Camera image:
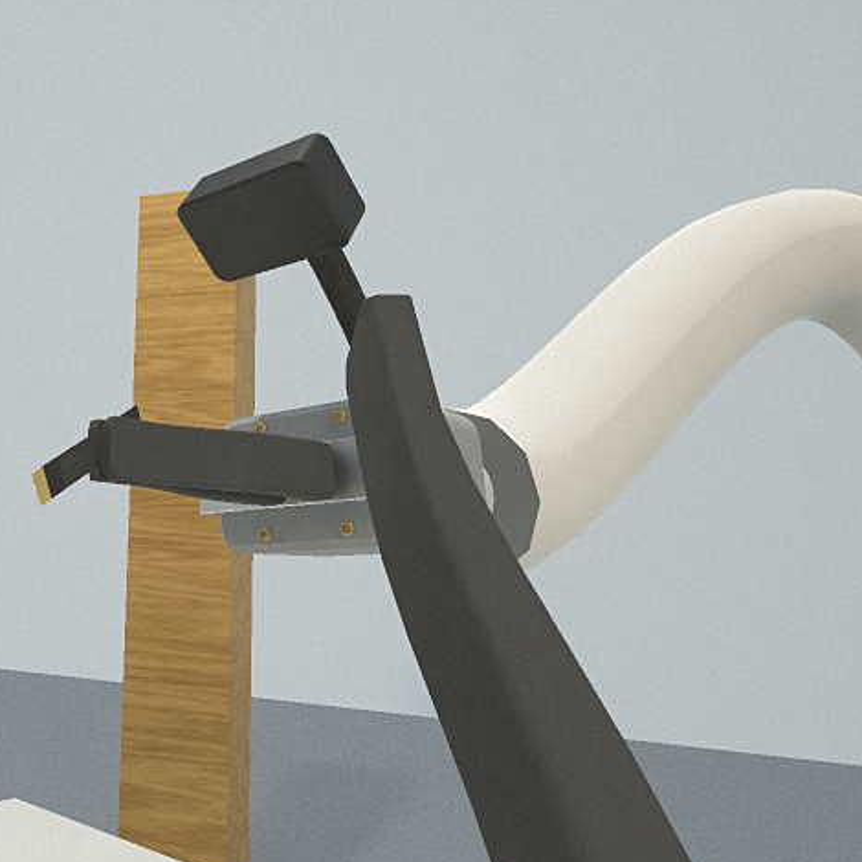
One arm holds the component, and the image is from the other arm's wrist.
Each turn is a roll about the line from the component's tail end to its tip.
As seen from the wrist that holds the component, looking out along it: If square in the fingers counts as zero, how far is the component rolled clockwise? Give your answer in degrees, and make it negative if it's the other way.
-12
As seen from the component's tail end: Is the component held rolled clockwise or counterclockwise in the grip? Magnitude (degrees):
counterclockwise, 12°
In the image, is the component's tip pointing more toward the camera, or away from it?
toward
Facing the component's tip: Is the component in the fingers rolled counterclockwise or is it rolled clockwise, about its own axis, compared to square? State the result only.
clockwise
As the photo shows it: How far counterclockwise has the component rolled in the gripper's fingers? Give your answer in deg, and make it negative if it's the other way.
-12
